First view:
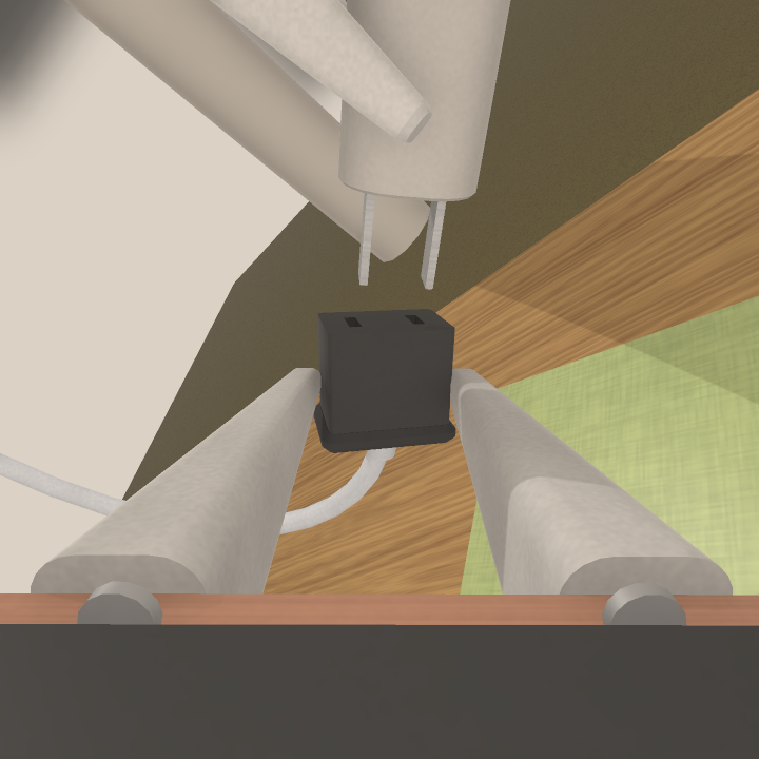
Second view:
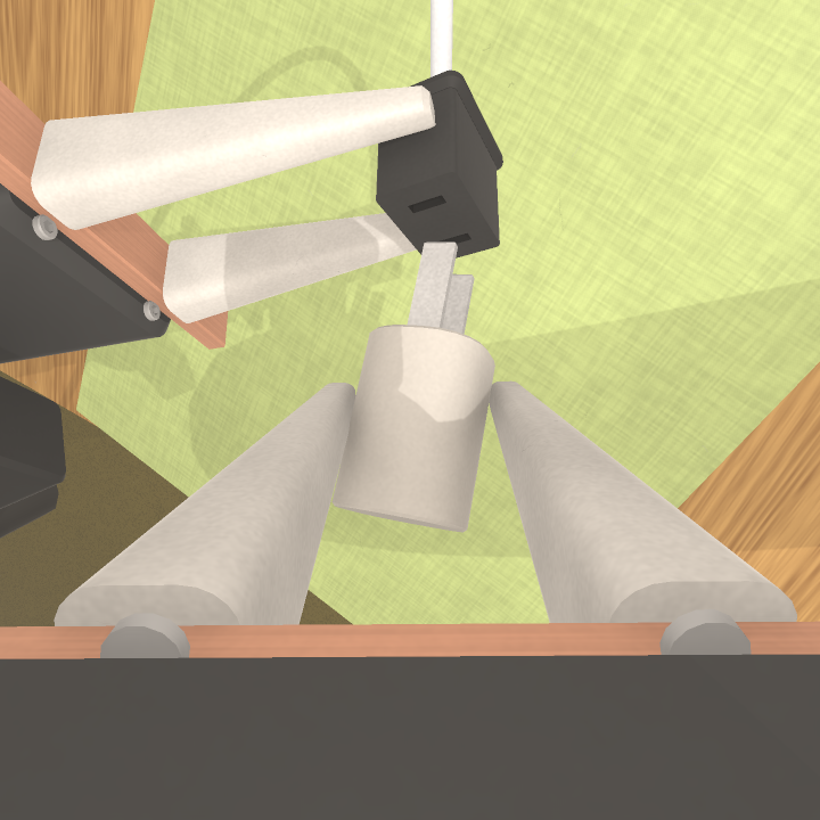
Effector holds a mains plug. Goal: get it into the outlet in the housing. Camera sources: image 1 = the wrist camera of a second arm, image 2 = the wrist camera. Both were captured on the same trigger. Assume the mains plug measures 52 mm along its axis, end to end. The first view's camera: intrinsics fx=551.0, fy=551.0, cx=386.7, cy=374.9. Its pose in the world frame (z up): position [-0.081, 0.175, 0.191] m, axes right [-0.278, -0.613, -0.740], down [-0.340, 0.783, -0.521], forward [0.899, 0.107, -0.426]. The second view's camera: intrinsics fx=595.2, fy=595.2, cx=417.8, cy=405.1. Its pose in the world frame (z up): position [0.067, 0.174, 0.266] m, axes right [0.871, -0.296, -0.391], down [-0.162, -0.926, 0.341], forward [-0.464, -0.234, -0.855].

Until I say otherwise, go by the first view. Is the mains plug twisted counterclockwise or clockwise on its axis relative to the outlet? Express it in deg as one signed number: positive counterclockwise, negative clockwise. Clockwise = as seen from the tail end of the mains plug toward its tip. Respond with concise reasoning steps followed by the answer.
Across its tip, its midline runs from (358, 279) to (430, 284)
Matched to the outlet, that would run from (359, 281) to (429, 282)
So it's rolled about 8° clockwise
So: -8
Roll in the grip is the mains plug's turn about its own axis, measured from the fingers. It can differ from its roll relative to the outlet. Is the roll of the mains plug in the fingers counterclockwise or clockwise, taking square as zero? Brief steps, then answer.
Across its tip, its midline runs from (358, 279) to (430, 284)
Square in the fingers, that would run from (360, 275) to (429, 288)
So it's rolled about 19° counterclockwise
So: Counterclockwise
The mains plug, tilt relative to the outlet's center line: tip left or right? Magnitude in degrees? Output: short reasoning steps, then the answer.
Tip at (394, 282)
30 mm back along its center line: (413, 116)
If it were straight, that would be at (398, 114)
The difference has a component of 14.1 px right
At about 5.77 px/mm, that's 14.1 / 5.77 = 2.4 mm
Its tail end leans asin(2.4 / 30) = 5° that way, so its tip points left
So: Left, 5 degrees
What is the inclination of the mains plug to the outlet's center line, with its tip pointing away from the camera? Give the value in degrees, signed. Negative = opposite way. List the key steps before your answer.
If it were straight, the mains plug would be seen about 79° from end-on
It's seen about 68° from end-on
Its tail end leans 79 - 68 = 11° towards the camera, so its tip points away from the camera
So: 11
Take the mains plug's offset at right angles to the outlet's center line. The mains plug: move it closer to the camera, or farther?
Closer
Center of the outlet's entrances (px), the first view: (383, 320)
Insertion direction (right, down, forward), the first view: [-0.02, 0.94, 0.35]
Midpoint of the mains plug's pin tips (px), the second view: (450, 259)
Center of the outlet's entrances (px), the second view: (441, 223)
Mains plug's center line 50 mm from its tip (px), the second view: (401, 510)
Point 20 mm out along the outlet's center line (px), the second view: (441, 311)
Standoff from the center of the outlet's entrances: 7.5 mm
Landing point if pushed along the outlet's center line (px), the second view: (450, 228)
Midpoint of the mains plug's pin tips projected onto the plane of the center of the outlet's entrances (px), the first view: (393, 318)
